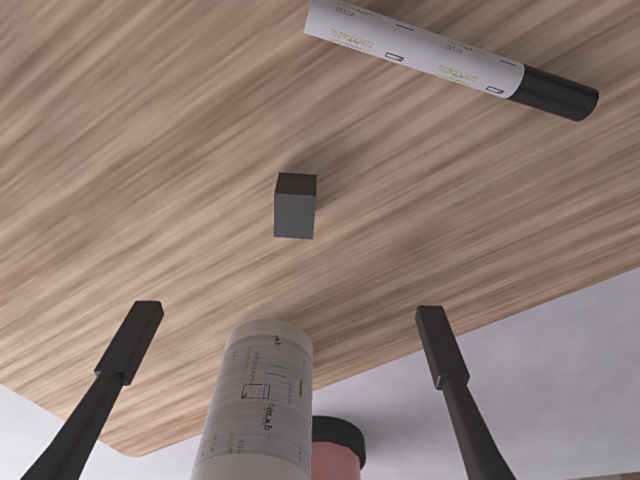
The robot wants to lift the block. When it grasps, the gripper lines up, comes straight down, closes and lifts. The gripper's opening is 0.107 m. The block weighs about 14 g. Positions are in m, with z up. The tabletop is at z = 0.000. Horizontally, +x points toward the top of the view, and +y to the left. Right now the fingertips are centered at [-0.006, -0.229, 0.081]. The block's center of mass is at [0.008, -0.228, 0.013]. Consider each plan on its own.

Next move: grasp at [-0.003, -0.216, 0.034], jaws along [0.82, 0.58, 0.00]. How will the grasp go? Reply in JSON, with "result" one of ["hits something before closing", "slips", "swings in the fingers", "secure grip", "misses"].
{"result": "misses"}

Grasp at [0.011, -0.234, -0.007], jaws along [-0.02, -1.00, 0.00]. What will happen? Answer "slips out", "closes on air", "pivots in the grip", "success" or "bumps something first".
bumps something first

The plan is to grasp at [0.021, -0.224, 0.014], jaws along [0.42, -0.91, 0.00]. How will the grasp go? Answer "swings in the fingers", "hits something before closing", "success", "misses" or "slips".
slips
